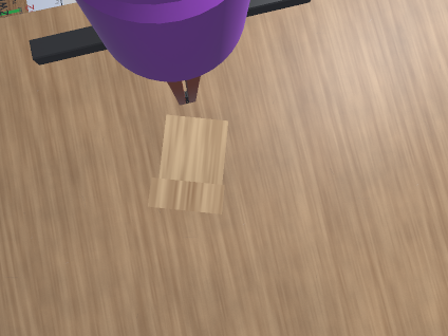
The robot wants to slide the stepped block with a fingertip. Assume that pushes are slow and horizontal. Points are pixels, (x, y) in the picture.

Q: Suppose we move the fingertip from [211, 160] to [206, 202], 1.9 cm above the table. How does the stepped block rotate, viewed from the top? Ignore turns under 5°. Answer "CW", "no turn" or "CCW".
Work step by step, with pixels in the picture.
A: In the picture, it goes mostly down.
The center of mass is at [190, 178].
The push's line passes right of the center of mass.
Pushing down, right of the center of mass, turns it clockwise.
Answer: CW
